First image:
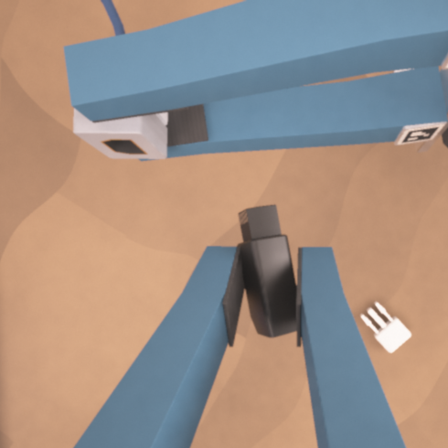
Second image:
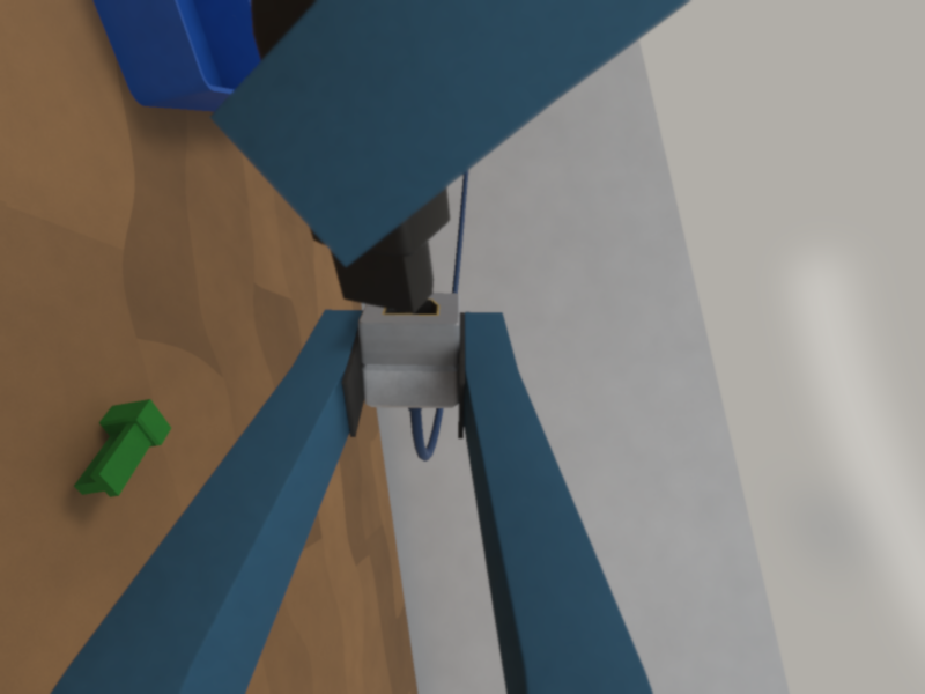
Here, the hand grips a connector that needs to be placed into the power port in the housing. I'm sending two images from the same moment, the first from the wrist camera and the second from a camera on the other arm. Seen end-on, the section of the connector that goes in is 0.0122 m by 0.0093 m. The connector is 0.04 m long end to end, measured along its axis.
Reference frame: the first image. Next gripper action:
Tilt the connector's rear end 12° left and 3° closer to the camera, pivoting on its tip. Twist it 27° counterclockwise, as seen from its rear end. Move the connector 40.8 mm left and 13.7 mm farther from the camera. Then push it straight in.
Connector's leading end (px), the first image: (255, 209)
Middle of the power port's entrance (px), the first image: (123, 147)
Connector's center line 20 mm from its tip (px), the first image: (267, 270)
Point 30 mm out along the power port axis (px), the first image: (121, 239)
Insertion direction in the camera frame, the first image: [0.00, -1.00, 0.04]
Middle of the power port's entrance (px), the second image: (412, 306)
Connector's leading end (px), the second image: (394, 291)
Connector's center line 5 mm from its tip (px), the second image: (388, 262)
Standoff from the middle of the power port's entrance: 20.3 mm
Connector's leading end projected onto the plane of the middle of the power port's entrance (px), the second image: (399, 404)
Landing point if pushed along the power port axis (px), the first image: (256, 146)
